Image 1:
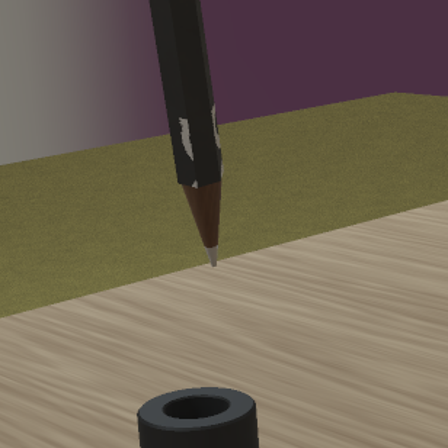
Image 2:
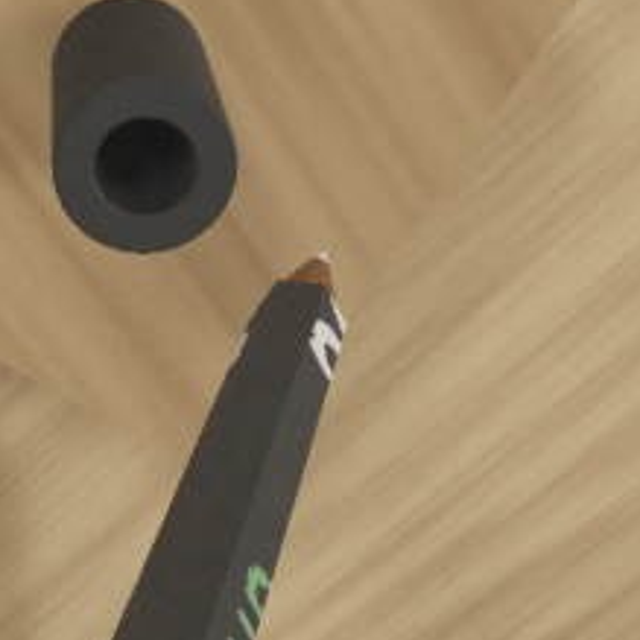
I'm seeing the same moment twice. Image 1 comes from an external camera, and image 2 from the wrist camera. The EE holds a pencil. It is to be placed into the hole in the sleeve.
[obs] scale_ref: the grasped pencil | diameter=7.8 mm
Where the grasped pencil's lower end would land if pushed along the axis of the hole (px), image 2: (295, 188)
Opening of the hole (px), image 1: (196, 406)
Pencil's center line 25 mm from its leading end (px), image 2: (283, 362)
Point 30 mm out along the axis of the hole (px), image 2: (164, 280)
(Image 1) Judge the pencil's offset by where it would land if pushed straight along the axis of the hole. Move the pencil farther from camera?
No
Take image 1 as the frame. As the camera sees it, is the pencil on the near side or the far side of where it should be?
the far side
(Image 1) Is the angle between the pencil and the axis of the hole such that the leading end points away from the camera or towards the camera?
Away
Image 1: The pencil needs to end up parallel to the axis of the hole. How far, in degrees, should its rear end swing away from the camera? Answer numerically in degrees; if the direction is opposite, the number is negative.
15
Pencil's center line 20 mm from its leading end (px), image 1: (197, 154)
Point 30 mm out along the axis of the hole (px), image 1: (180, 219)
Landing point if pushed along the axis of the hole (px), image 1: (222, 374)
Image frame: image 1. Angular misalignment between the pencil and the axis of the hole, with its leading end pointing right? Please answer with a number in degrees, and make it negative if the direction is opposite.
4
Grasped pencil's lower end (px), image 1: (214, 265)
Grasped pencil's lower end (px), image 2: (322, 254)
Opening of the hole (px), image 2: (145, 168)
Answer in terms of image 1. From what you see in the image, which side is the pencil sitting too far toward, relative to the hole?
The right
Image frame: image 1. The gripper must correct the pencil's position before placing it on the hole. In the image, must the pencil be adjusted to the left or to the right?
To the left
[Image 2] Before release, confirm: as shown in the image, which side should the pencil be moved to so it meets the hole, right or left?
Left
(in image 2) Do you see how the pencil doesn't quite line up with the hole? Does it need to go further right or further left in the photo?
It needs to go further left.
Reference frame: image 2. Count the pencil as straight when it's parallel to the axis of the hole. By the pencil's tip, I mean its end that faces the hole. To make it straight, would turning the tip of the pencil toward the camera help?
Yes
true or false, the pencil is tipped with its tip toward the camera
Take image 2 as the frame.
false
